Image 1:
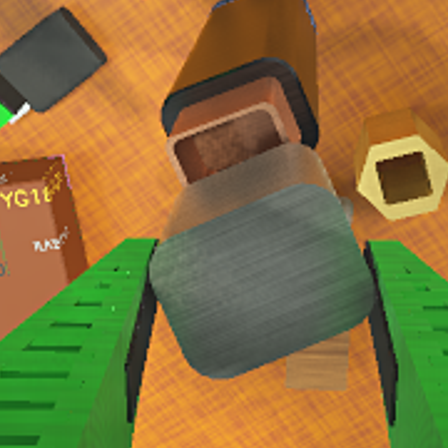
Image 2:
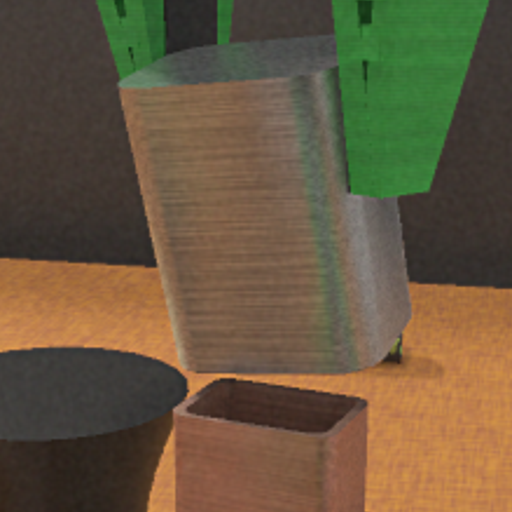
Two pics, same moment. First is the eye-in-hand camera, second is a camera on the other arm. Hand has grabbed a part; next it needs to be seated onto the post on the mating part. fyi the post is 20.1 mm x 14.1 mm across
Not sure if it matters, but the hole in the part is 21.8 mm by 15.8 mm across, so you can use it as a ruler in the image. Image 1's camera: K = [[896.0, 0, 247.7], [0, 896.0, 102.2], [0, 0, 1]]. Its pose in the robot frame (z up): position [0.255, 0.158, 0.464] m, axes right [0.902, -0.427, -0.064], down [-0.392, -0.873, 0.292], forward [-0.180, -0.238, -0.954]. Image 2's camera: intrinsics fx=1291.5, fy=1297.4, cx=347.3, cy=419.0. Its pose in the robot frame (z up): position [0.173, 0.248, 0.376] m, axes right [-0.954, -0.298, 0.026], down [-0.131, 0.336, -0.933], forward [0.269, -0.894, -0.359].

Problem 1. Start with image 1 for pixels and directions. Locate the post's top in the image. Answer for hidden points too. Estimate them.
(232, 157)
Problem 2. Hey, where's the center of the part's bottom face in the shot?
(260, 219)
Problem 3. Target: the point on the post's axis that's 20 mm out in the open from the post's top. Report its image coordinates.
(221, 205)
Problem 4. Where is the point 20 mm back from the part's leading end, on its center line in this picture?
(261, 253)
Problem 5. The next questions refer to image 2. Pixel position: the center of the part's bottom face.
(296, 338)
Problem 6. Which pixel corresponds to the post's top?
(272, 406)
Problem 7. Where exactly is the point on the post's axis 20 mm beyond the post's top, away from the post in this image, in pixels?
(273, 236)
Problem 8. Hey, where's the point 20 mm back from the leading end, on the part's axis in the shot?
(268, 179)
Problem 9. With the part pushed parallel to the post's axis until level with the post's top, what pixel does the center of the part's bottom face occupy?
(296, 378)
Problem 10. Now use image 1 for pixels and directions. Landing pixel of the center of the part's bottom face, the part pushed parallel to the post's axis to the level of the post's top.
(261, 207)
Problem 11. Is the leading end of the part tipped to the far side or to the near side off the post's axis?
Far side
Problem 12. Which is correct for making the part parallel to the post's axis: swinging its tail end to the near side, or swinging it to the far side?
Far side
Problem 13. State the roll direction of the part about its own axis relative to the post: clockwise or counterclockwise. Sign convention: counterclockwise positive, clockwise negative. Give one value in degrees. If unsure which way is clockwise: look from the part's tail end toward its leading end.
+1
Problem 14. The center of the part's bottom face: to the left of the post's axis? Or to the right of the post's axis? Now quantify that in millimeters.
6.3 mm right
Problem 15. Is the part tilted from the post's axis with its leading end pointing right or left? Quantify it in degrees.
2° left
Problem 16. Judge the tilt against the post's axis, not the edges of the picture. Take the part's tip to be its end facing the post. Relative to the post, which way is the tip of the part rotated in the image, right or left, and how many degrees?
Left, 2 degrees
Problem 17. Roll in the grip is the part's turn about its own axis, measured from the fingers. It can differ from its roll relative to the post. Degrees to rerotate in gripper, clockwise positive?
+24°
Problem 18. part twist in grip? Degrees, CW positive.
-24°
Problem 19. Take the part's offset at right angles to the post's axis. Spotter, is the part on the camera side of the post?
No
